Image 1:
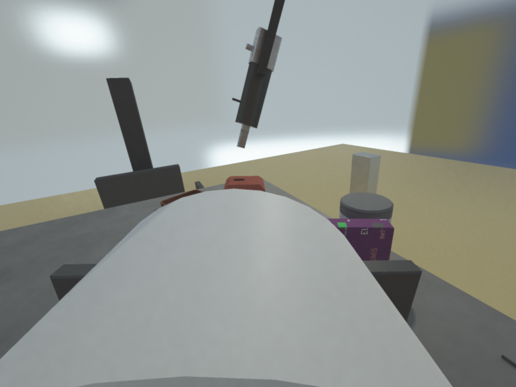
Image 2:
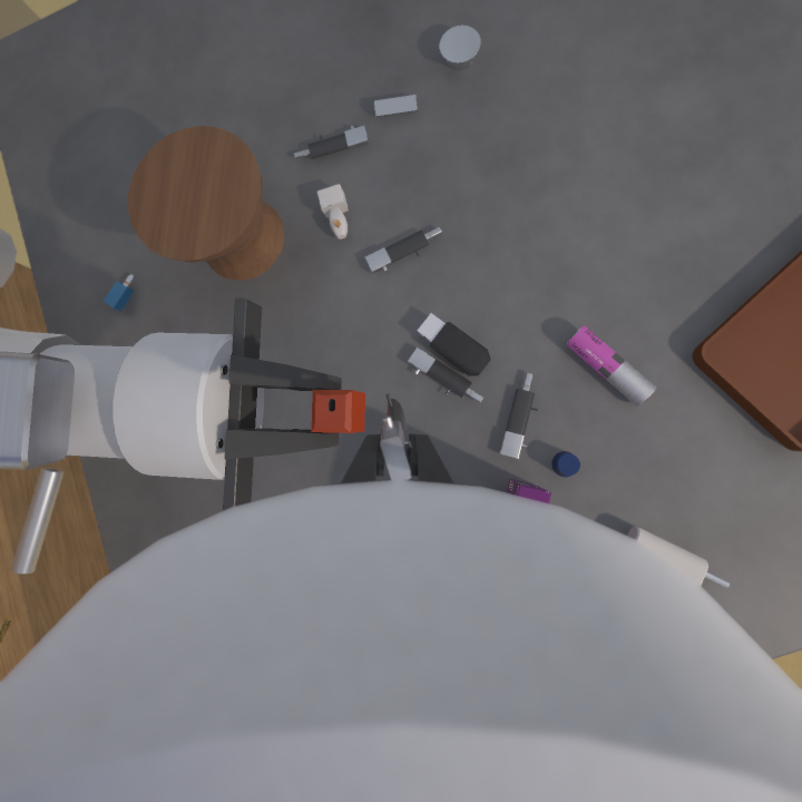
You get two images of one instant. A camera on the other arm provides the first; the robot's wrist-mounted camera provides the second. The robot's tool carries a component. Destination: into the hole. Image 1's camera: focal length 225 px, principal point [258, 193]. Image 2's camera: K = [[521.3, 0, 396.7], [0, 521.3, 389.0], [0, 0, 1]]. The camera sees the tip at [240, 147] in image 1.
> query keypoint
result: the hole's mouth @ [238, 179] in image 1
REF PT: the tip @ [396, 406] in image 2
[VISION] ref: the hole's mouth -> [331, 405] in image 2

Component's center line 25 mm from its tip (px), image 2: [396, 423]

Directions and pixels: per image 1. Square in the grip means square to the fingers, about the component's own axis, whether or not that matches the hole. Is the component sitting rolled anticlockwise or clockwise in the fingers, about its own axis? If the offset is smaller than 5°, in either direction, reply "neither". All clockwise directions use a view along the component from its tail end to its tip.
Anticlockwise
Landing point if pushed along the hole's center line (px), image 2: [400, 406]
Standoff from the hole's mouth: 10 mm
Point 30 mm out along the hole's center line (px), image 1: [236, 113]
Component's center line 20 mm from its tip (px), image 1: [249, 113]

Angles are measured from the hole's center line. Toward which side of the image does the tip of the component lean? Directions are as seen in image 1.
Left

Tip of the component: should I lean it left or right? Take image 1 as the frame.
Right.

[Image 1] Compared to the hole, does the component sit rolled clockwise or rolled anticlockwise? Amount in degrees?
16° anticlockwise
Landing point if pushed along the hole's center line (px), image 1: [241, 164]
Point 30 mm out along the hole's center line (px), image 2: [310, 403]

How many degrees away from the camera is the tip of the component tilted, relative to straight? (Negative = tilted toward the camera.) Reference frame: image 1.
-8°

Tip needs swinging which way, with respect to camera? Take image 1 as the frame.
Away from the camera.

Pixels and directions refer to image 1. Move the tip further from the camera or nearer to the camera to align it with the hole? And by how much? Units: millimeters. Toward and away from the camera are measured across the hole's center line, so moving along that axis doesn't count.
30 mm nearer

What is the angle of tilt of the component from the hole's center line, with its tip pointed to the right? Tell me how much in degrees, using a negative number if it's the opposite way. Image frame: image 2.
-8
